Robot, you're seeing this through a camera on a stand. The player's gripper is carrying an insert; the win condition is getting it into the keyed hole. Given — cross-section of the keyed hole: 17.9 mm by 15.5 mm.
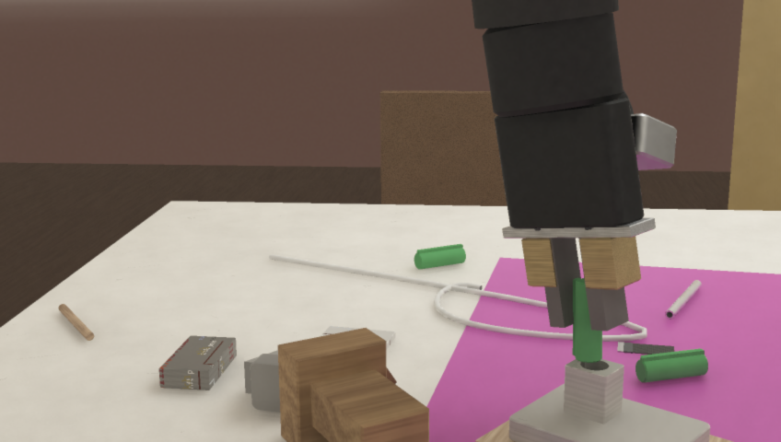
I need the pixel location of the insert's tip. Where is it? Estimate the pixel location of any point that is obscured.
[588, 359]

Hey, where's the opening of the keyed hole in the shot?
[594, 365]

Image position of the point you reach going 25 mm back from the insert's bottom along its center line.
[588, 315]

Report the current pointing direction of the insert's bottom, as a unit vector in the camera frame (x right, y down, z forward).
[0.02, 0.99, 0.16]

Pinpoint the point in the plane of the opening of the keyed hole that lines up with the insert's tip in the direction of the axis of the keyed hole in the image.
[588, 362]

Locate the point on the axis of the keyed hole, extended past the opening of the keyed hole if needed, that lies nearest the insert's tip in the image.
[594, 361]

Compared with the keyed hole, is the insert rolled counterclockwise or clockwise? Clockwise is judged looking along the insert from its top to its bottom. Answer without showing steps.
clockwise

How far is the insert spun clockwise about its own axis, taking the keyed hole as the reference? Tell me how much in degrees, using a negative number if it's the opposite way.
10

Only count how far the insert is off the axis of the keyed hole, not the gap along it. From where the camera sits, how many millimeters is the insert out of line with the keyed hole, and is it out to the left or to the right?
3 mm, to the left

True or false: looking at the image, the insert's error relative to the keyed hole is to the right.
False

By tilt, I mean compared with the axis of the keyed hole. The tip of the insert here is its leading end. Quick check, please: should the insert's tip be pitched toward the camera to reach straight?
No

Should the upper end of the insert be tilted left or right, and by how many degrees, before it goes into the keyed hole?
Right, 2 degrees

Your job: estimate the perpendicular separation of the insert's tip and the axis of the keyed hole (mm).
4 mm
